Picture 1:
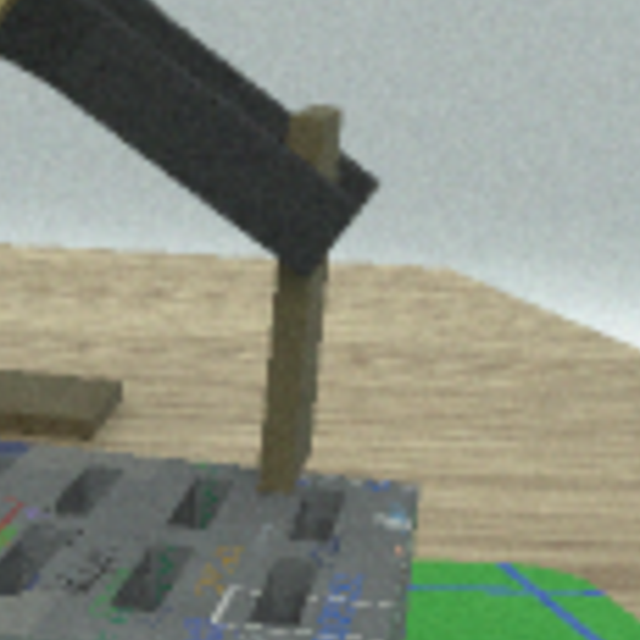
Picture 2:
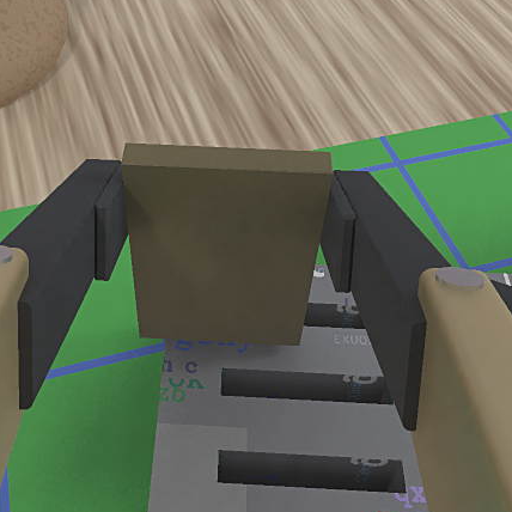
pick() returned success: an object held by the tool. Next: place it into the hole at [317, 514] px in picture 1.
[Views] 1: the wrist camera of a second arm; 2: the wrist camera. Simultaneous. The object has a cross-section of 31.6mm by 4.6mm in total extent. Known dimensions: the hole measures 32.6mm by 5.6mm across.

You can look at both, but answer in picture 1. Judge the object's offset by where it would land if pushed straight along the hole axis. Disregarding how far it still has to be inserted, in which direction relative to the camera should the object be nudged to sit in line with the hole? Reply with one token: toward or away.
toward

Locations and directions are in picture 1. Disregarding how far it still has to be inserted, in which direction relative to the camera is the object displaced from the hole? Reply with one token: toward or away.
away

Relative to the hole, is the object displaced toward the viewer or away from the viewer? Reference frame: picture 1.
Away from the viewer

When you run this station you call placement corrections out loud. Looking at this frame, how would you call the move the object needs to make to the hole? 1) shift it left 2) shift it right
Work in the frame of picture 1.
2

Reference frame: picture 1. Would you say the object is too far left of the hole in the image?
Yes
